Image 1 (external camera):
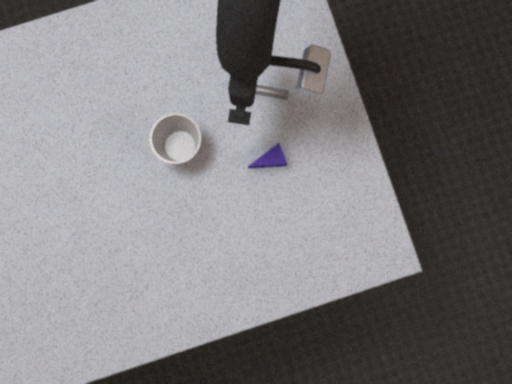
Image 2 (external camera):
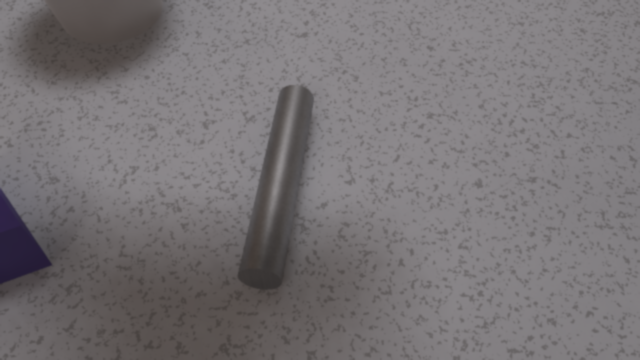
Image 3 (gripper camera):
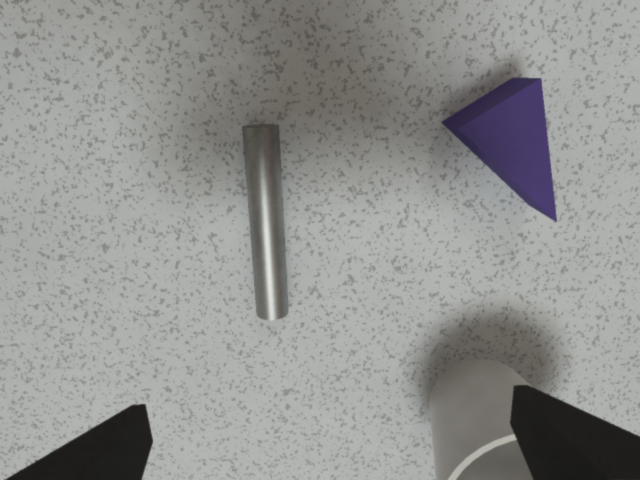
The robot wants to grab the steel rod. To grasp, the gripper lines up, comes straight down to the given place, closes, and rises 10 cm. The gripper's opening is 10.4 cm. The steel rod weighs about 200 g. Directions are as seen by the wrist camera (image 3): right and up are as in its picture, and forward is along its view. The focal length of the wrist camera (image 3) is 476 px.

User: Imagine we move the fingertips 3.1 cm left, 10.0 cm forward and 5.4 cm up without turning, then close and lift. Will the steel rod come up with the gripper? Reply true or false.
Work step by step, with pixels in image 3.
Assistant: Open fingertips: [158, 238] and [367, 227]
Their height above the table: 2.2 cm
Way in: clear.
Between the pads: nothing. They close 0.4 cm short of it.
Answer: false
